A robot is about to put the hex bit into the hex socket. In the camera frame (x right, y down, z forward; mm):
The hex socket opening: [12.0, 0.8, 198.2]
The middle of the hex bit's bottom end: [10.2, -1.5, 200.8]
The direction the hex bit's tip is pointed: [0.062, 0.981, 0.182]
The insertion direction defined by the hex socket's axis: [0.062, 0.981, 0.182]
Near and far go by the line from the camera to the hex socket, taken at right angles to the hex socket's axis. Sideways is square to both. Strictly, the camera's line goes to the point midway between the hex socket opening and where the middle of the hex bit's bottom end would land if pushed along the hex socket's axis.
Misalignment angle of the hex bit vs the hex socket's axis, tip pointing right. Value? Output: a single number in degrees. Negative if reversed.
0

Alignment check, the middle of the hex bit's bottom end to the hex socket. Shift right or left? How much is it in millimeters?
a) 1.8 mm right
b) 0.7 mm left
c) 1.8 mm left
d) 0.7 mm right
a

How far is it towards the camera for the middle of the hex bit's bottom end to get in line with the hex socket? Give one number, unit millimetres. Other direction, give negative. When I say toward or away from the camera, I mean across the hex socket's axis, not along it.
2.9
